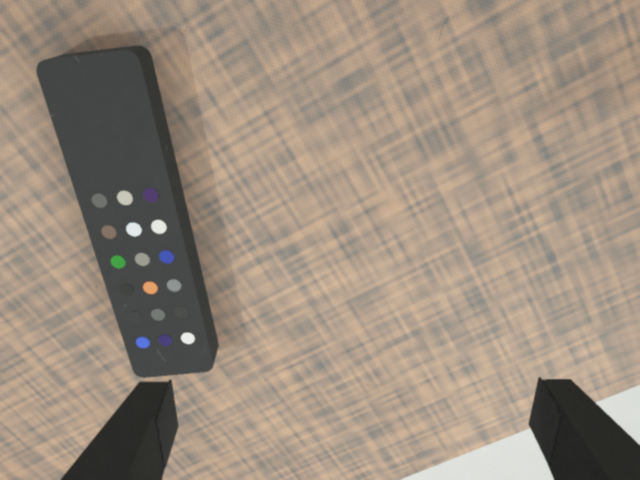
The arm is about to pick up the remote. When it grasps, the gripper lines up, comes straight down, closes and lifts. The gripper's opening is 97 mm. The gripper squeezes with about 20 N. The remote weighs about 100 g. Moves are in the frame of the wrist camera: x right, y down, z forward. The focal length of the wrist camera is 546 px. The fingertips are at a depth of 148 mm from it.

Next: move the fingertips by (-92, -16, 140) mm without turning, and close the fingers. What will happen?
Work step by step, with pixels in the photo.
Open fingertips: (70, 293) and (255, 292)
Their height above the table: 5 mm
Way in: clear.
The fingers overlap it by 13 mm from their tips.
Width at the pads: 45 mm
Once gripped, the pads press on it about 5° from head-on.
Weight: about 100 g
Center of mass: (141, 229), 40 mm horizontally from the middle of where it's gripped
The pads can hold that.
Answer: It's held firmly, and lifts cleanly.
